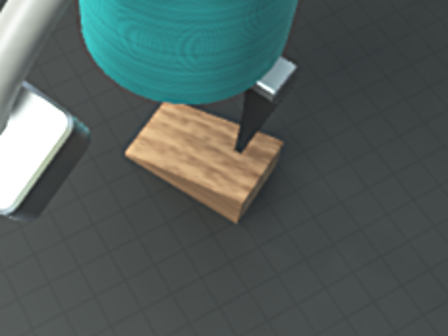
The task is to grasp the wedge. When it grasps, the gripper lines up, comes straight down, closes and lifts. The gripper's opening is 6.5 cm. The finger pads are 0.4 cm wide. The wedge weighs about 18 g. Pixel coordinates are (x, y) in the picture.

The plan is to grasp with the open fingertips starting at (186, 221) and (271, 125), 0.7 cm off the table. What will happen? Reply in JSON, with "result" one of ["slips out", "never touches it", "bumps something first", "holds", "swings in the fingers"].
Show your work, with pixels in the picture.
Way in: clear.
The fingers overlap it by 1.3 cm from their tips.
Width at the pads: 3.6 cm
Once gripped, the pads press on it about 5° from head-on.
Weight: about 18 g
Center of mass: (215, 161), 0.9 cm horizontally from the middle of where it's gripped
The pads can hold that.
Answer: {"result": "holds"}
